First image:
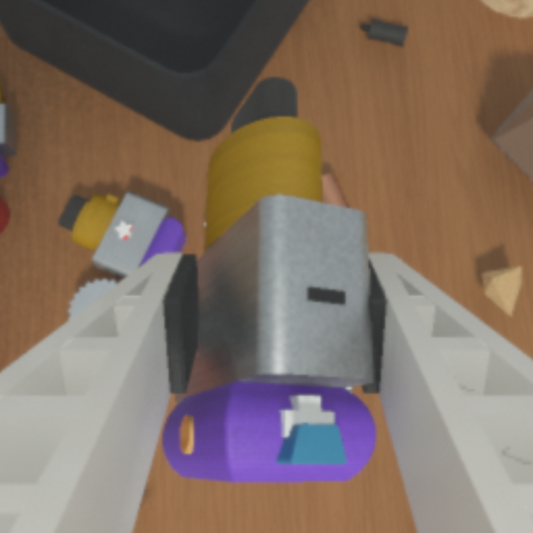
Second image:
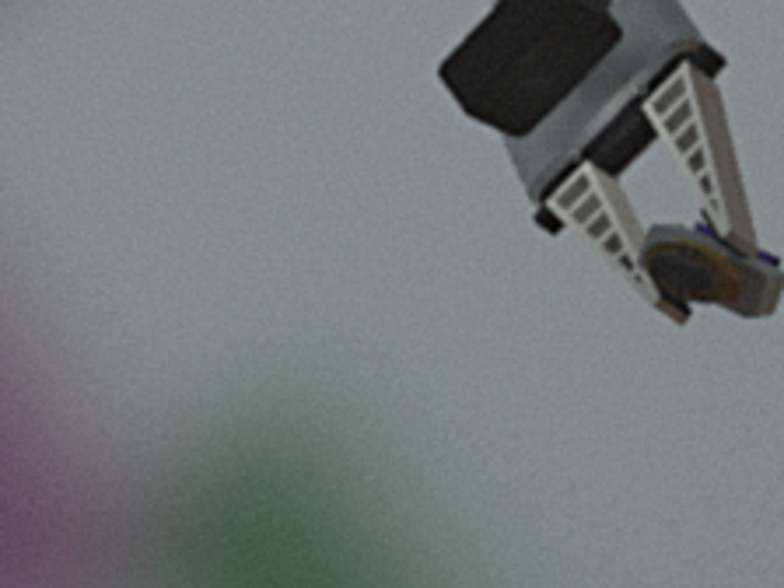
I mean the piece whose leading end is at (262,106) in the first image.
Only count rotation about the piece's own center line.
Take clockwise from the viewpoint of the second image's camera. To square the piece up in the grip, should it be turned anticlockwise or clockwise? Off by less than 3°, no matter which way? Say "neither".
clockwise
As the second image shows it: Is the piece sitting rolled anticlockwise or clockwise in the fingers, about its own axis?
anticlockwise
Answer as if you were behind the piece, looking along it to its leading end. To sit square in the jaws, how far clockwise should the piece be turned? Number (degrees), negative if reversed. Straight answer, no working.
-24
